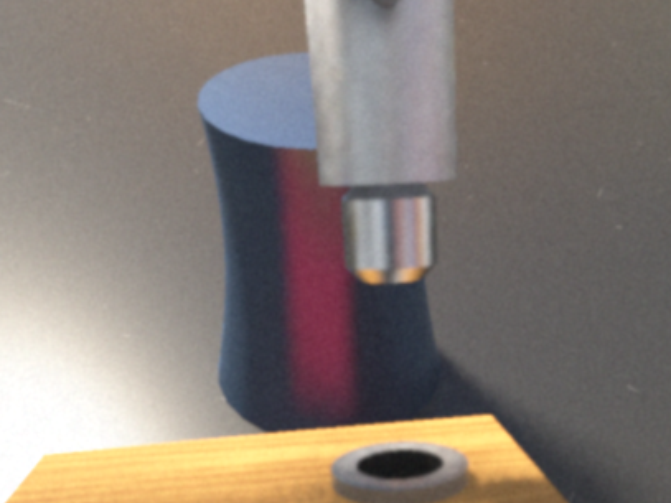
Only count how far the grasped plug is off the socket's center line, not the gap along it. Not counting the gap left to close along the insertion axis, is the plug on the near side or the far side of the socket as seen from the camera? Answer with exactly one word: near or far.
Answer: far
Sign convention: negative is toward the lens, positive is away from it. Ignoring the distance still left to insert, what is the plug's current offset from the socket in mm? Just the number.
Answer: 4.9
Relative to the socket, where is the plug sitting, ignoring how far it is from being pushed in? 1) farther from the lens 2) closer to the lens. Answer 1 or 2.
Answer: 1
